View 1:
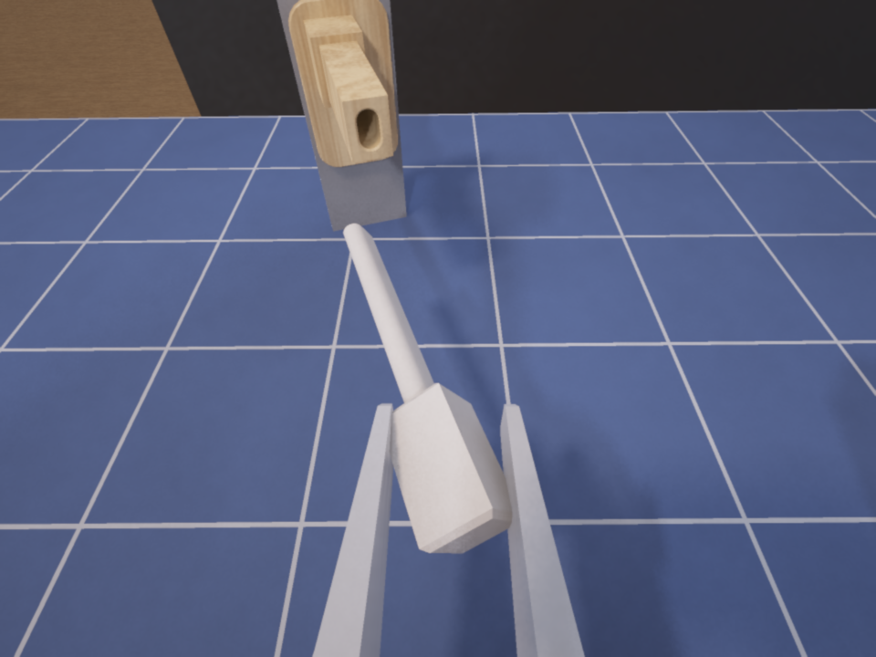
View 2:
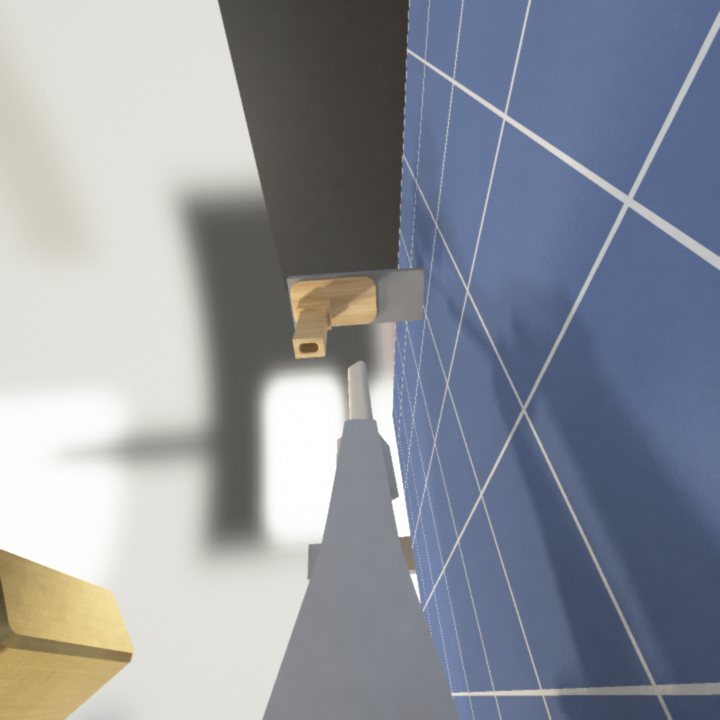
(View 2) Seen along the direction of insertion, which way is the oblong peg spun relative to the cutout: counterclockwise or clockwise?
It's spun counterclockwise.
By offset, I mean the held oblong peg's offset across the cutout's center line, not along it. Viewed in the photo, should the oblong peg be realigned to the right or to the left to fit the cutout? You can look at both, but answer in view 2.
Left
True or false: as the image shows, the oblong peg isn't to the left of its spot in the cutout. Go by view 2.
True
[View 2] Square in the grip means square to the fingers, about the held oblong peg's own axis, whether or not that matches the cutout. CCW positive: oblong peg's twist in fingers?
+29.8°
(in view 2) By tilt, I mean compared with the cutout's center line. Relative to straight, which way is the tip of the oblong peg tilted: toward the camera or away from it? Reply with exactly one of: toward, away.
away
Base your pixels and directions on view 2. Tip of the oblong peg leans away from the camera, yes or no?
Yes
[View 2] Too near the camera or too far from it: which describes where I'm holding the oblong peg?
Too far from it.
